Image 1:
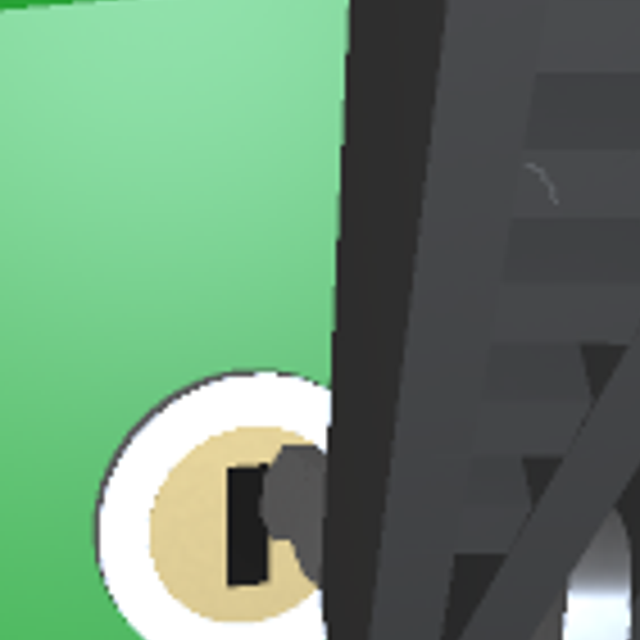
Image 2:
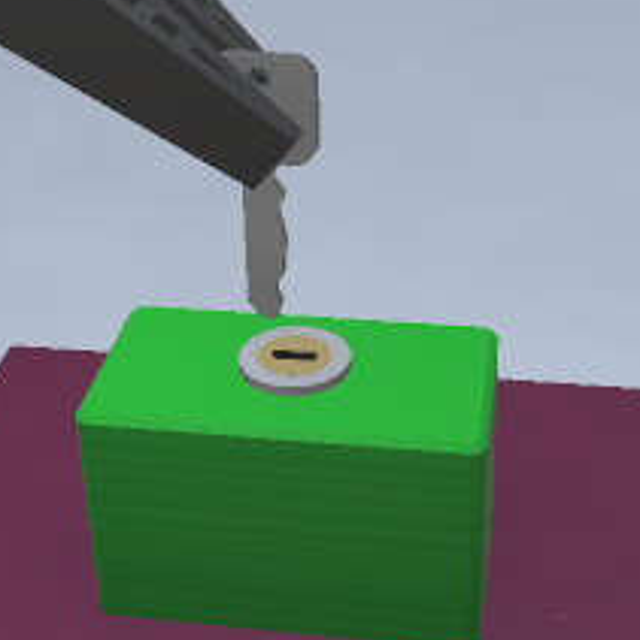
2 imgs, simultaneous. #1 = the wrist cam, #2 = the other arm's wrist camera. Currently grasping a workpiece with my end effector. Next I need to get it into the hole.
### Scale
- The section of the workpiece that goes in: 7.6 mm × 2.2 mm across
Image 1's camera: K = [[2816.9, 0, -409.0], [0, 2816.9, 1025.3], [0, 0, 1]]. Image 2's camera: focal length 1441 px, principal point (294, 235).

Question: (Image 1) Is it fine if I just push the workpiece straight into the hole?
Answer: No. Tilt the workpiece's rear end 2.8 degrees left, pivoting on its tip. Turn it 5.8 degrees counterclockwise, as seen from its rear end. Shift the workpiece 3.9 mm down in the image. Then slide it straight in.
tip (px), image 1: (279, 495)
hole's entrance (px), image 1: (248, 525)
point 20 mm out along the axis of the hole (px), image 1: (328, 603)
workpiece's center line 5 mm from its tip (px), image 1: (303, 512)
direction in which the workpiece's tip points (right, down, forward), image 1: [-0.08, -0.39, 0.92]
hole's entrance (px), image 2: (294, 355)
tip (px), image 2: (271, 315)
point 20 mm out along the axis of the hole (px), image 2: (290, 258)
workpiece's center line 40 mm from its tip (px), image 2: (262, 104)
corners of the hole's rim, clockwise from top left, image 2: (273, 349), (318, 352), (315, 361), (270, 358)
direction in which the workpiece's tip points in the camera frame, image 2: [0.03, 0.90, 0.43]
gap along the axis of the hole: 8.1 mm
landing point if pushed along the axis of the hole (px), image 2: (273, 354)
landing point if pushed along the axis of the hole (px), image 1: (248, 467)
